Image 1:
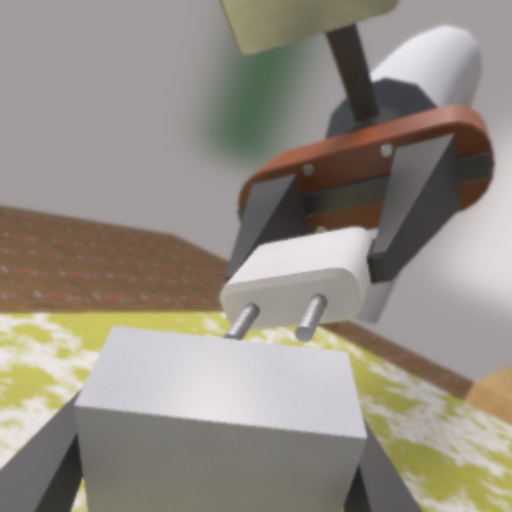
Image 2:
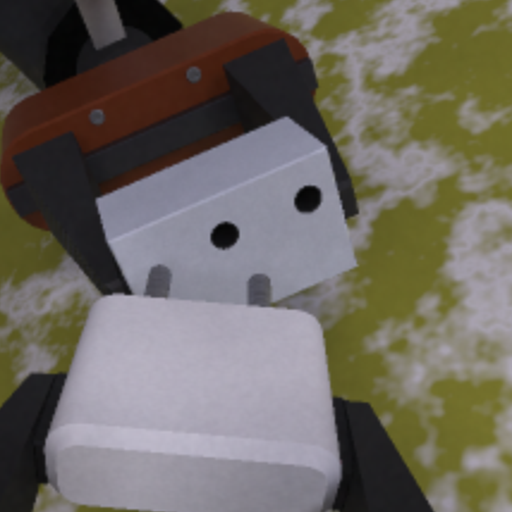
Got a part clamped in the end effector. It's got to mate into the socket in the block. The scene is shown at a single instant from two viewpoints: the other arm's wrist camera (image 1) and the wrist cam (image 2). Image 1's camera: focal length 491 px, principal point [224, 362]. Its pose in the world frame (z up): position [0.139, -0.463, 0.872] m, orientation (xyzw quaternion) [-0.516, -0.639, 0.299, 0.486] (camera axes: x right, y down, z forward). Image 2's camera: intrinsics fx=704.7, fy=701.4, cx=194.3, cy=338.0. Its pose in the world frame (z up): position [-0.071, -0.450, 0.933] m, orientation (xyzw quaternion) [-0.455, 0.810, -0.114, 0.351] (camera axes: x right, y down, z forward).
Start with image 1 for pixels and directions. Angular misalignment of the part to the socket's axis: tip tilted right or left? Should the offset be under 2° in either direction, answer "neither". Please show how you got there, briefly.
Tip at [265, 339]
50 mm back along its center line: [311, 260]
If it were straight, that would be at [266, 255]
The difference has a component of 44.7 px right
At about 3.12 px/mm, that's 44.7 / 3.12 = 14.3 mm
Its rear end leans asin(14.3 / 50) = 17° that way, so its tip points left
Final answer: Left

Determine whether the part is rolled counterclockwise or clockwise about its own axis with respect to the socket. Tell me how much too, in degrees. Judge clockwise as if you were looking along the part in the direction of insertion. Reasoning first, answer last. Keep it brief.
Across its tip, its midline runs from [222, 343] to [311, 334]
Matched to the socket, that would run from [220, 326] to [312, 352]
So it's rolled about 23° clockwise
Final answer: 23° clockwise

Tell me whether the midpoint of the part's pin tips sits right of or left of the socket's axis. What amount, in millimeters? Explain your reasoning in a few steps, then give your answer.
Tip at [265, 339], socket at [189, 368]
Gap along the axis ≈ 14.6 mm
Pushed straight in, it lands at [264, 375]
Its miss has a component of 75.4 px right
Scale that way ≈ 4.61 px/mm
Offset = 75.4 / 4.61 = 16.4 mm
Final answer: 16.4 mm right
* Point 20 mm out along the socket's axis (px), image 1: [200, 321]
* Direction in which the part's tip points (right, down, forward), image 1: [-0.36, 0.54, -0.76]
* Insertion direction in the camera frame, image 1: [-0.07, 0.58, -0.81]
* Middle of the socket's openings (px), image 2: [266, 217]
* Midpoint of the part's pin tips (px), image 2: [210, 277]
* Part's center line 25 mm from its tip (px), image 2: [202, 356]
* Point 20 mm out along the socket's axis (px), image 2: [298, 256]
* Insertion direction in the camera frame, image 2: [-0.21, -0.51, 0.83]
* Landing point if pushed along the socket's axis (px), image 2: [194, 247]

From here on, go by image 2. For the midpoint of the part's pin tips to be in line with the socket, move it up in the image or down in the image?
Up

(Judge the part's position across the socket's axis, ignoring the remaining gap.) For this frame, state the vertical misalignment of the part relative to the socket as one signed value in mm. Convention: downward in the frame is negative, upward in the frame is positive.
-5.3 mm

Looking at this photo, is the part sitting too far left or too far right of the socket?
It's sitting too far left.

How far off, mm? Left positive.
15.5 mm
